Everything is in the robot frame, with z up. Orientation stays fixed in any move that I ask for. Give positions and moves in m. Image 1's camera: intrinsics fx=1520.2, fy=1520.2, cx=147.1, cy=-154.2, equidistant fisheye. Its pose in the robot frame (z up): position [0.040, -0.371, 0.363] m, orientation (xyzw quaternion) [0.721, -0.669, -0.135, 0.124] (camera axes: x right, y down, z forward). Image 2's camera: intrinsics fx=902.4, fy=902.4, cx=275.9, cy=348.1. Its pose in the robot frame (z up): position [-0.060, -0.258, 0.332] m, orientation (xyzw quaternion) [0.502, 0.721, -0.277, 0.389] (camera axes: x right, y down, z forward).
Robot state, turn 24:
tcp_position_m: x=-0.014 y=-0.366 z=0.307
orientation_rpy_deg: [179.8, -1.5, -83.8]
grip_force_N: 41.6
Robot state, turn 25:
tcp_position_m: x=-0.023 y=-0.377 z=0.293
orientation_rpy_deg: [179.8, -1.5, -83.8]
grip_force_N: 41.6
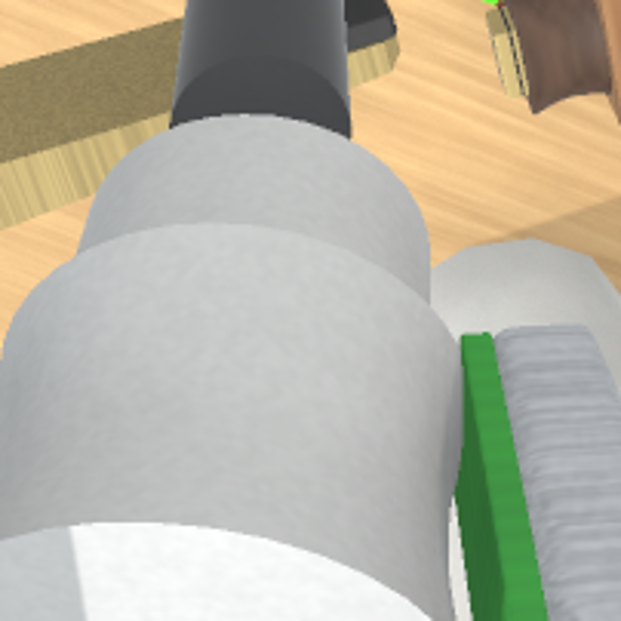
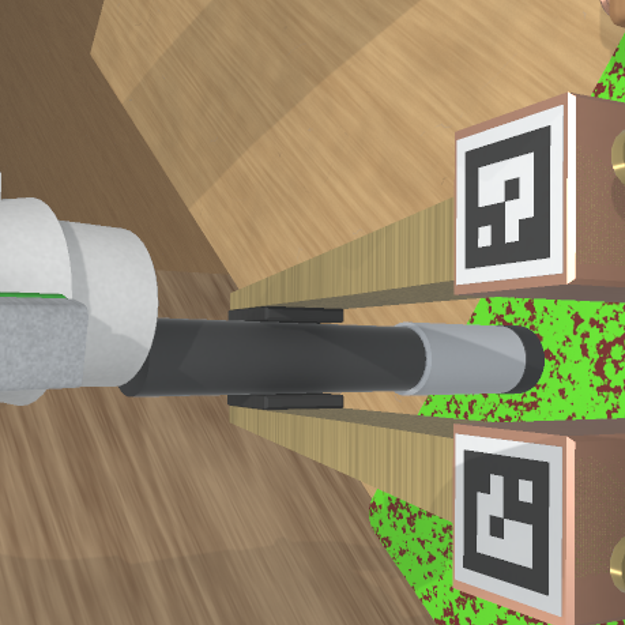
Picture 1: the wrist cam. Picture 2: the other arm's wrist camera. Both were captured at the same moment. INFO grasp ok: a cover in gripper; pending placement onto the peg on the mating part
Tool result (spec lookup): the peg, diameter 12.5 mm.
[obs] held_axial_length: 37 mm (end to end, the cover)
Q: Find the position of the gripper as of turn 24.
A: x=-0.014 y=-0.366 z=0.307
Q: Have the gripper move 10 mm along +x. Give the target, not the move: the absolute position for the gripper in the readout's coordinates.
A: x=-0.013 y=-0.377 z=0.293
